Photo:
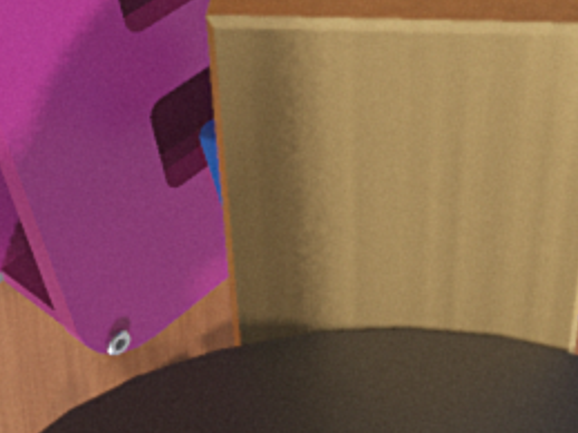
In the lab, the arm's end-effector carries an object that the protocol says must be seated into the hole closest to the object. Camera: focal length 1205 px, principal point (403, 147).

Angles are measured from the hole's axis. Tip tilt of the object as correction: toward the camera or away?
As correction, the tip should be tilted 16° toward the camera.
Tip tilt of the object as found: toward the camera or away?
As found, the tip is tilted 16° away from the camera.
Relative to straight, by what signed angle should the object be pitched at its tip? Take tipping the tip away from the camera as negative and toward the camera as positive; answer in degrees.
+16°
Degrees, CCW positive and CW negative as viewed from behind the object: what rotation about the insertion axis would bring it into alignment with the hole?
7°
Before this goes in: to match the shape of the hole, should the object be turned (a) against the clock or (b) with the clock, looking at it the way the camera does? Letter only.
a
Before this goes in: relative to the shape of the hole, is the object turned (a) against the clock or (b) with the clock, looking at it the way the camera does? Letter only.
b
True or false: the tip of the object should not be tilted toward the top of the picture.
False
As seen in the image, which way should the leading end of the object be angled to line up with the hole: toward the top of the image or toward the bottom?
top
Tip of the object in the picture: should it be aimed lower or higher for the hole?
higher
